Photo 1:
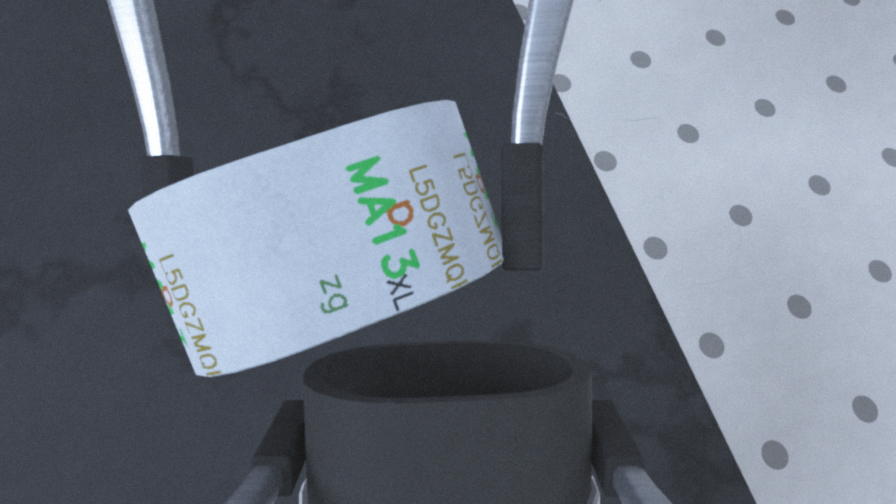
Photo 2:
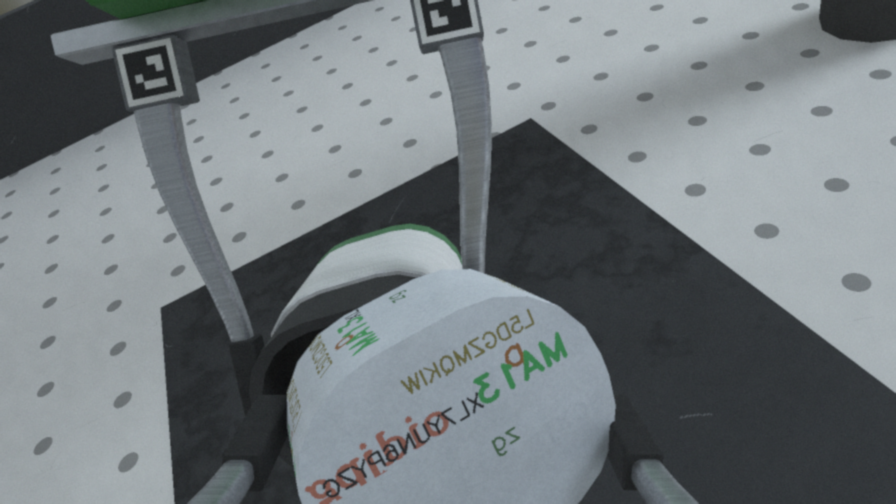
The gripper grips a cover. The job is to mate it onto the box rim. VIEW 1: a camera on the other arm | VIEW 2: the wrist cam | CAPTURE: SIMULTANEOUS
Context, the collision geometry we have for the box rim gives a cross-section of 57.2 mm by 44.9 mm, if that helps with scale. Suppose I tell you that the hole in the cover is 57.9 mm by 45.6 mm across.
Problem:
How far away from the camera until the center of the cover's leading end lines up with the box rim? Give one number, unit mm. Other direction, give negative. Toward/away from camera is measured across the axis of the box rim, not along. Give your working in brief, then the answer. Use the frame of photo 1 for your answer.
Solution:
Photo 1: leading end at (356, 306), box rim at (447, 366)
Photo 2: leading end at (424, 389), box rim at (362, 394)
Let g be the gap along the axis, d the offset away from photo 1's camera, and s the offset to the right in photo 1
s ≈ -17.7 mm
In photo 1 it looks 11.7 mm out along the axis: 0.97 g + 0.26 d + 0.02 s = 11.7
In photo 2 it looks -4.4 mm out along the axis: 0.47 g + 0.75 d + 0.46 s = -4.4
Solving: g = 13.3 mm, d = -3.4 mm
So: 3.4
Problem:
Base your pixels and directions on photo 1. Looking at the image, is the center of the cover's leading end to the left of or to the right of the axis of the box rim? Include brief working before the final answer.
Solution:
Leading end at (356, 306), box rim at (447, 366)
Gap along the axis ≈ 13.3 mm
Pushed straight on, it lands at (358, 373)
Its miss has a component of 88.3 px to the left
Scale that way ≈ 5.0 px/mm
Offset = 88.3 / 5.0 = 17.7 mm
So: Left
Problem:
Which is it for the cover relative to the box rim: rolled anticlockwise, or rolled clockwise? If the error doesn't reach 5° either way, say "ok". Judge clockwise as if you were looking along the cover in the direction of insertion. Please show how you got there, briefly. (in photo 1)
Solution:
Across its leading end, its midline runs from (200, 366) to (499, 252)
Matched to the box rim, that would run from (205, 362) to (503, 253)
So it's rolled about 7° anticlockwise
So: Anticlockwise
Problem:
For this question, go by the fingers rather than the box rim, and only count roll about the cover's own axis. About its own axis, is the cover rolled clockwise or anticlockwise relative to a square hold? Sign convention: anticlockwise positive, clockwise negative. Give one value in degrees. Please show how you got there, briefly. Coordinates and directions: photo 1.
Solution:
Across its leading end, its midline runs from (200, 366) to (499, 252)
Square in the fingers, that would run from (225, 347) to (505, 260)
So it's rolled about 25° anticlockwise
So: 25
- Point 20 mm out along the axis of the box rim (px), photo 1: (445, 268)
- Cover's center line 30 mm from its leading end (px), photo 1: (301, 160)
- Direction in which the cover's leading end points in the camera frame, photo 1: [0.33, 0.94, 0.11]
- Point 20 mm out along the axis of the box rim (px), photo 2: (351, 436)
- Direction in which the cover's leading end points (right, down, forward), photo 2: [-0.31, -0.14, 0.94]
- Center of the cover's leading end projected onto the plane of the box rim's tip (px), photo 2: (425, 364)
